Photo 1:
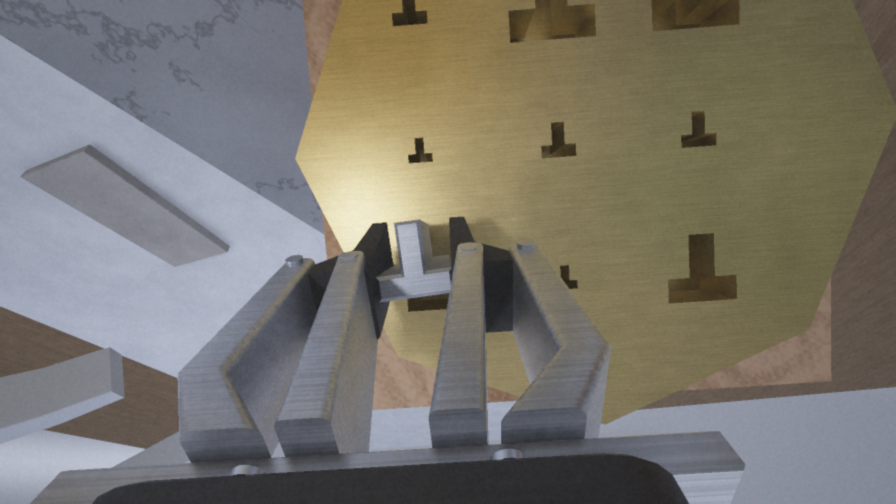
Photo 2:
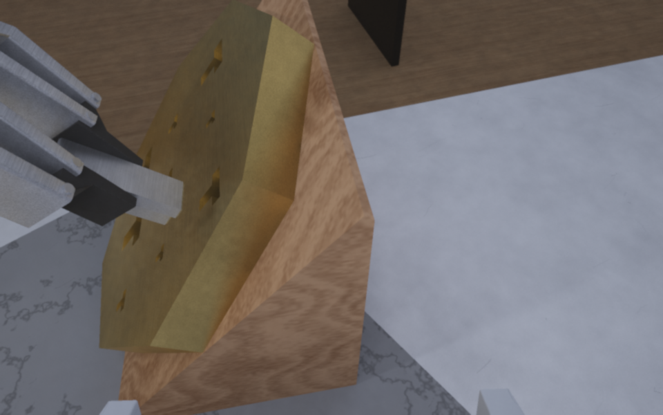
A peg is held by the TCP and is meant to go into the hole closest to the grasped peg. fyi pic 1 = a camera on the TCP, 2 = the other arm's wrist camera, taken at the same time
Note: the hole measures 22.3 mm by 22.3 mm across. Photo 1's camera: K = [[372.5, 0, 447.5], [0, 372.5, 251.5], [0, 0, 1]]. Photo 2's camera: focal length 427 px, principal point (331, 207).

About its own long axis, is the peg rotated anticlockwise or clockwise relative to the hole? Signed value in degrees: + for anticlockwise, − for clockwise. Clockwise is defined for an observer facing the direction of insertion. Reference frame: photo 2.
4

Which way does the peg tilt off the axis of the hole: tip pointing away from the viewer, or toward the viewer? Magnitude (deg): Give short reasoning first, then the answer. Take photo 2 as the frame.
If it were straight, the peg would be seen about 74° from end-on
It's seen about 76° from end-on
Its tail end leans 76 - 74 = 2° away from the viewer, so its tip points toward the viewer
So: 2° toward

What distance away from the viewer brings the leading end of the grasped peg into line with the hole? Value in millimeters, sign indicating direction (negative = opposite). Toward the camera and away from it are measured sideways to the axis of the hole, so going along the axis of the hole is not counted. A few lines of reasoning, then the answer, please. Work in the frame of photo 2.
Tip at (175, 208), hole at (209, 193)
Gap along the axis ≈ 10.4 mm
Pushed straight in, it lands at (193, 214)
Its miss has a component of 7.6 px away from the viewer
Scale that way ≈ 0.63 px/mm
Offset = 7.6 / 0.63 = 12.1 mm
So: -12.1
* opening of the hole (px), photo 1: (430, 286)
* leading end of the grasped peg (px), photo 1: (423, 249)
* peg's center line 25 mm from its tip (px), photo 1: (419, 252)
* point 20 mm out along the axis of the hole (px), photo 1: (427, 294)
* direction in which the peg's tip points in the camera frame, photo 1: [-0.01, -0.05, 1.00]
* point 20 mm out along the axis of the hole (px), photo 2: (172, 180)
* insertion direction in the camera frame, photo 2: [0.76, 0.31, 0.57]
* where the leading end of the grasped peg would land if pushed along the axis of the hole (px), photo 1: (425, 248)

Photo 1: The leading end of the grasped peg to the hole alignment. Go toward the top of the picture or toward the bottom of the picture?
down

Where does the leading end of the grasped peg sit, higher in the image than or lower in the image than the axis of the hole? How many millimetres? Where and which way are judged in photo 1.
17.9 mm higher

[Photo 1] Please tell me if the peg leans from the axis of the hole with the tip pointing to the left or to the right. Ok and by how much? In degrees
1° left
